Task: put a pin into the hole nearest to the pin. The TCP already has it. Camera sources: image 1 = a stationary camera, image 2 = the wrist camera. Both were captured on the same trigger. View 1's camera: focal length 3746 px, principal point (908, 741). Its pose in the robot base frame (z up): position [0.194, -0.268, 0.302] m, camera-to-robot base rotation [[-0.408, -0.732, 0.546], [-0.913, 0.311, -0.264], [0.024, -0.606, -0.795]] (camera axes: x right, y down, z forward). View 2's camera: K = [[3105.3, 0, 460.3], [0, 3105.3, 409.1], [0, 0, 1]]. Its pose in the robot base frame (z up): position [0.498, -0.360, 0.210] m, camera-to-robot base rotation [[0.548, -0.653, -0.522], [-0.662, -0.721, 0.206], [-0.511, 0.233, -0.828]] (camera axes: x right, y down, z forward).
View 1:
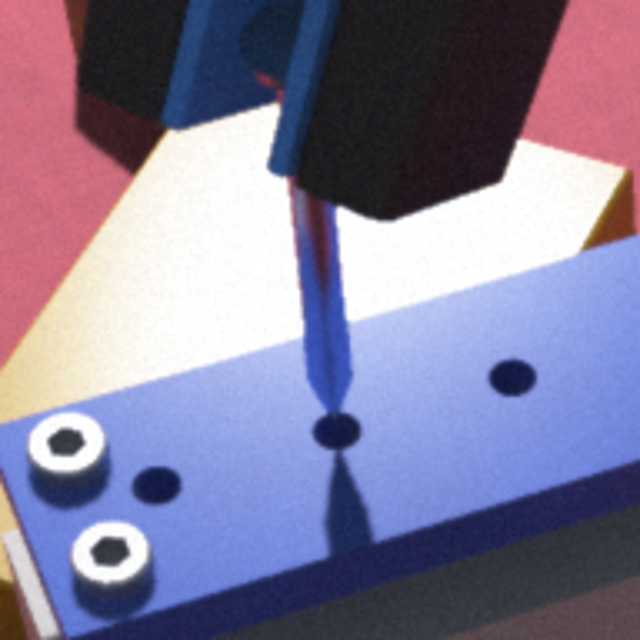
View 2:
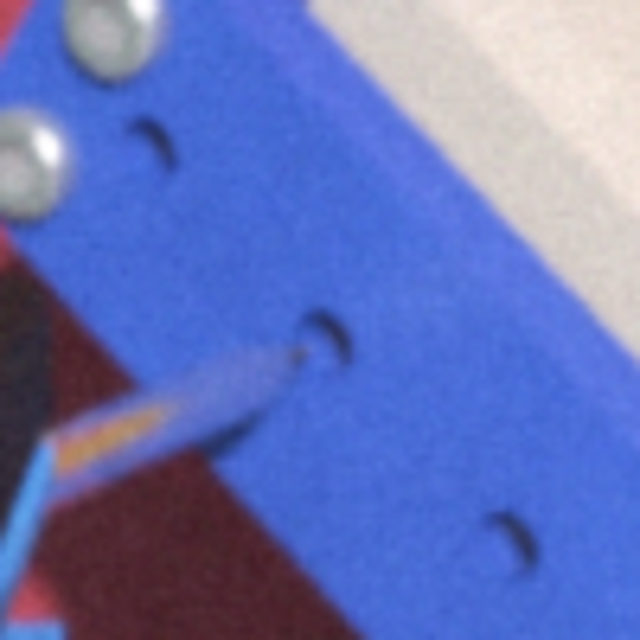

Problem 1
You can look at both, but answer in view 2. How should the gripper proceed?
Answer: It's lined up and straight, so slide it straight in.
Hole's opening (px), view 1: (337, 431)
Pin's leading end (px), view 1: (334, 418)
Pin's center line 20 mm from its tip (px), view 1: (318, 261)
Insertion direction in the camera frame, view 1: [-0.05, 0.55, 0.83]
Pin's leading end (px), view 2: (305, 351)
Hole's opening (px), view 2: (323, 345)
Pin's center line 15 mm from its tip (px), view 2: (138, 430)
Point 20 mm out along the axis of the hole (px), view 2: (97, 447)
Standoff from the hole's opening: 1.7 mm
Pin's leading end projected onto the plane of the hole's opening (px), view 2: (323, 343)
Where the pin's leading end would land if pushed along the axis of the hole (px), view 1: (335, 430)
